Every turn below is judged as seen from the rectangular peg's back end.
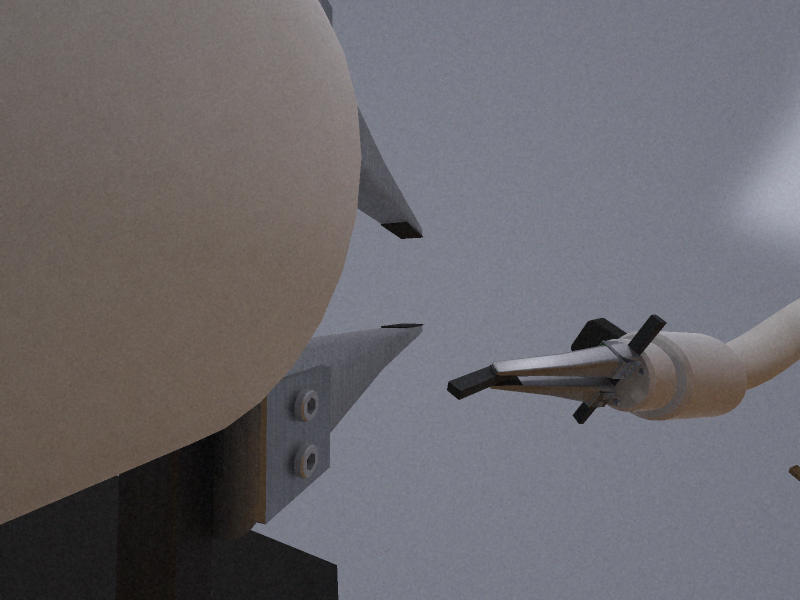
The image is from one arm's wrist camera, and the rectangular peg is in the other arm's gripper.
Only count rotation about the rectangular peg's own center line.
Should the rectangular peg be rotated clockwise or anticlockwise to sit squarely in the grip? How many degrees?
Anticlockwise, 13°
